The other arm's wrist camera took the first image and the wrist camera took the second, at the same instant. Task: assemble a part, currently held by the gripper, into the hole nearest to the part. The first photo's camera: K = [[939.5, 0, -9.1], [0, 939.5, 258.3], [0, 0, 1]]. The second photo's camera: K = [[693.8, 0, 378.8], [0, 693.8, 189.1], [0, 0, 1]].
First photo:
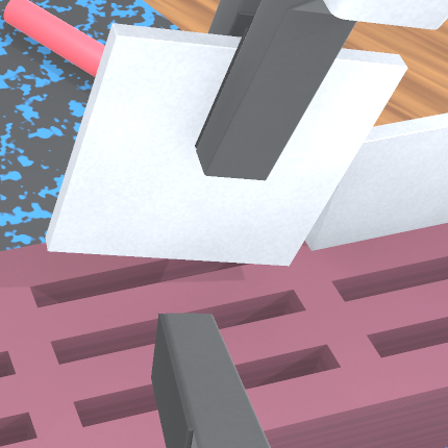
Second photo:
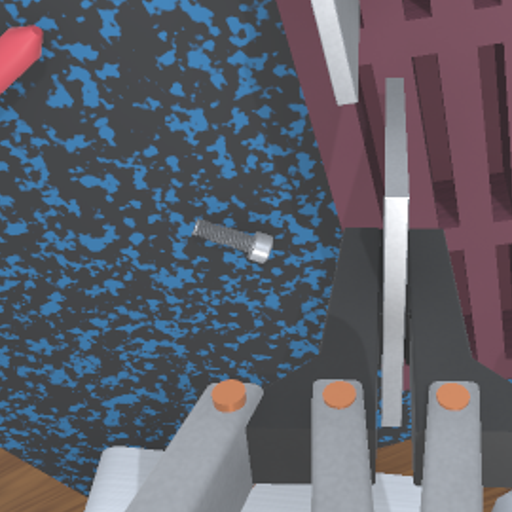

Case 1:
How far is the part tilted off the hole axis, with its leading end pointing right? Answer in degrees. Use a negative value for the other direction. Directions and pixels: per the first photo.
-9
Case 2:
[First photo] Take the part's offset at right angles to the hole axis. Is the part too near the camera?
Yes
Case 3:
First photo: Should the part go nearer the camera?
No
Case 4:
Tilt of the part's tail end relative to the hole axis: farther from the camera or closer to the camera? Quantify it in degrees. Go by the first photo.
farther, 5°
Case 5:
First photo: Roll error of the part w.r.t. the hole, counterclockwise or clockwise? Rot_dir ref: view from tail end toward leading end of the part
clockwise
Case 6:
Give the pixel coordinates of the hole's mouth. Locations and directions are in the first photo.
(153, 272)
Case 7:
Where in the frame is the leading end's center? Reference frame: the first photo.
(169, 252)
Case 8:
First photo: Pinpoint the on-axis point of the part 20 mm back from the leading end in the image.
(202, 180)
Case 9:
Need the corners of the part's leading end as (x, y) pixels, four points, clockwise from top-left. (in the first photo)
(45, 238), (283, 253), (288, 266), (47, 251)
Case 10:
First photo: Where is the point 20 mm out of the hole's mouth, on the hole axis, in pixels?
(168, 207)
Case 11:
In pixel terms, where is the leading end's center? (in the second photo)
(392, 180)
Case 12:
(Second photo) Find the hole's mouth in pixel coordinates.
(379, 159)
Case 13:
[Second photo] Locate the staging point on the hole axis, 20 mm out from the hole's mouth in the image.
(380, 213)
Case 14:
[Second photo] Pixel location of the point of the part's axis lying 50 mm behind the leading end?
(393, 324)
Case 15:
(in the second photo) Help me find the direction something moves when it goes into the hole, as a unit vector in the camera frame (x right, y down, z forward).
[-0.02, -0.65, 0.76]
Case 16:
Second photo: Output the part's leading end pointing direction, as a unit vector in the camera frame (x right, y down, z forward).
[0.01, -0.51, 0.86]
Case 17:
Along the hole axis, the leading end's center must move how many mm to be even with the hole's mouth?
9.7 mm
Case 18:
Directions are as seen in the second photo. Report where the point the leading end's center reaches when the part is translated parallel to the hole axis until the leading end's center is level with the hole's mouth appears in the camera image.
(391, 155)
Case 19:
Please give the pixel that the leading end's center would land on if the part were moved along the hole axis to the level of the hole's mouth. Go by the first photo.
(162, 282)
